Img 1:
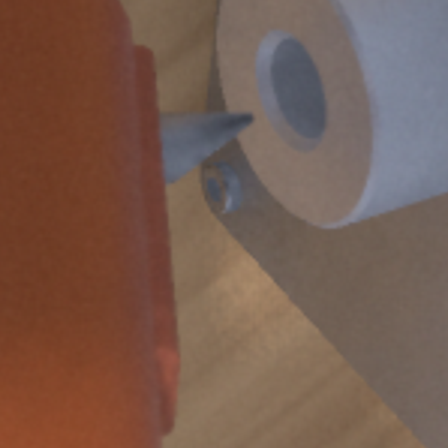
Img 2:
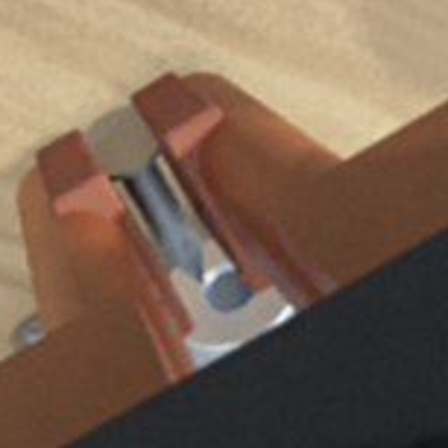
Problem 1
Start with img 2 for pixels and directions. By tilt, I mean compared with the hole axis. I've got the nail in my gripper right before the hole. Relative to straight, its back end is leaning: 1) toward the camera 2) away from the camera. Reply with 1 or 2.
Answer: 1

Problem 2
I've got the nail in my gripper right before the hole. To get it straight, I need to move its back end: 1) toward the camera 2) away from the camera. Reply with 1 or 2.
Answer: 2

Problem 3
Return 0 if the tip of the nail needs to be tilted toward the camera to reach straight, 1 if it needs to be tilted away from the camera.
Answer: 0

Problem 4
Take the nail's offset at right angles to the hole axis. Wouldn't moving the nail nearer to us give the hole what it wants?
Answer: Yes

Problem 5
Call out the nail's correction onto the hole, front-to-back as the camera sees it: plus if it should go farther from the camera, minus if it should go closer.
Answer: -1.6 mm

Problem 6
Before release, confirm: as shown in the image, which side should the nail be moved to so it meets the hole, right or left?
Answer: Right
